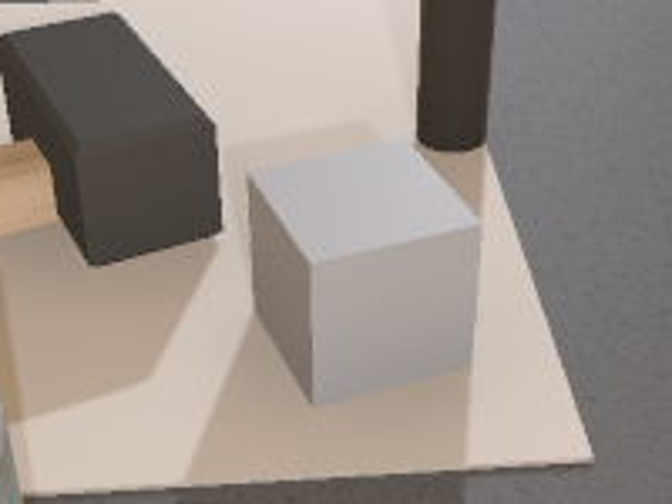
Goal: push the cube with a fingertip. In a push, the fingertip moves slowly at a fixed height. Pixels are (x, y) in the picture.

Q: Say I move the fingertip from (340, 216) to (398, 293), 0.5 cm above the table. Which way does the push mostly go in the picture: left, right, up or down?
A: down

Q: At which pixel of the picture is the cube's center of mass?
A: (360, 269)

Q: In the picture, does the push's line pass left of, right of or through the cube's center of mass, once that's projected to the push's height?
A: Right of it

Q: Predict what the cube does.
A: It slides, and turns clockwise by about 25° (seen from above).
